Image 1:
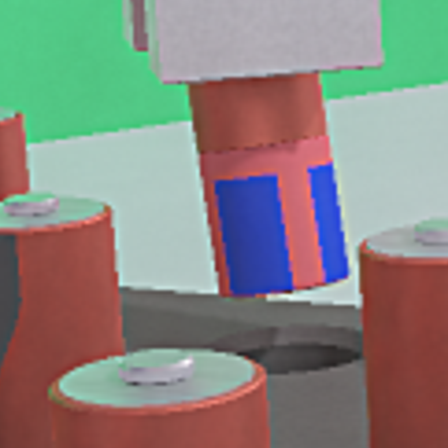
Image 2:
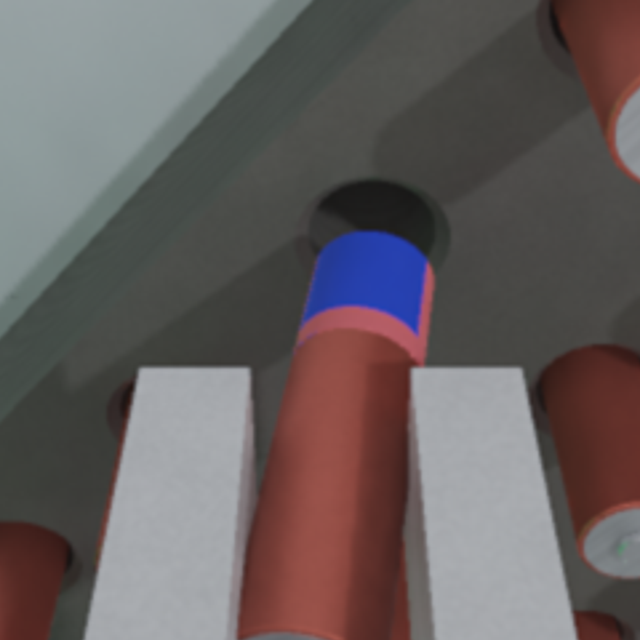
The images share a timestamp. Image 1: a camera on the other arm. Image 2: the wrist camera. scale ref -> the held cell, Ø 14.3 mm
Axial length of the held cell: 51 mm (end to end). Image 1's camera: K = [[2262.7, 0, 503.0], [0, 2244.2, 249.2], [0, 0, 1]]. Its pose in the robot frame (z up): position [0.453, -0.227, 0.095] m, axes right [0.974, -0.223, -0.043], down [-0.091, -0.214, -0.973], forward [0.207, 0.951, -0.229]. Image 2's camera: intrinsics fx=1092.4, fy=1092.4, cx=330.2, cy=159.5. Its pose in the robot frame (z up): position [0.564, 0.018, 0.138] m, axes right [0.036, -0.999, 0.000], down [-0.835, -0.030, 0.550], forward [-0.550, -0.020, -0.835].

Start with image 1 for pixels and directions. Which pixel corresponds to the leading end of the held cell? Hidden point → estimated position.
(285, 288)

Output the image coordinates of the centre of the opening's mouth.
(287, 348)

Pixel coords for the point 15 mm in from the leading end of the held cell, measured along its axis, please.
(264, 152)

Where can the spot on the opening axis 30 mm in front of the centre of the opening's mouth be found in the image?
(269, 78)

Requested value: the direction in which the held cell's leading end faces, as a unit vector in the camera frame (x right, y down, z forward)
[0.14, 0.99, 0.09]

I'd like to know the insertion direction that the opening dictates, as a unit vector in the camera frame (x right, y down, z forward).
[0.04, 0.97, 0.23]

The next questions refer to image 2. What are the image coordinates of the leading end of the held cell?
(374, 275)

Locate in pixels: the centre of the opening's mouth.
(372, 241)

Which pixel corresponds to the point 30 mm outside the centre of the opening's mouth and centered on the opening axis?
(381, 419)

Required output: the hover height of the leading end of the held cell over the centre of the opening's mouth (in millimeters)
7

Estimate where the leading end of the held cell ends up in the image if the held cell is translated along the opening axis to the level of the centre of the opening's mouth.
(372, 239)

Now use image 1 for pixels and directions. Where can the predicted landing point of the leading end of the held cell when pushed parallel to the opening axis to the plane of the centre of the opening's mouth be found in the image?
(289, 348)

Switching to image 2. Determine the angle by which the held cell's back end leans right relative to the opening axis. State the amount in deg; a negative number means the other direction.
-9.2

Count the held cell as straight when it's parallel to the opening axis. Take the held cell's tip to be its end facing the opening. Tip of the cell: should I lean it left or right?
Left.

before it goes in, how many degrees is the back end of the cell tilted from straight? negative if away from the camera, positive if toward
-3.0°

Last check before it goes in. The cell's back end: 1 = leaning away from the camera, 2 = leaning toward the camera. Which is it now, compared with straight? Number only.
1
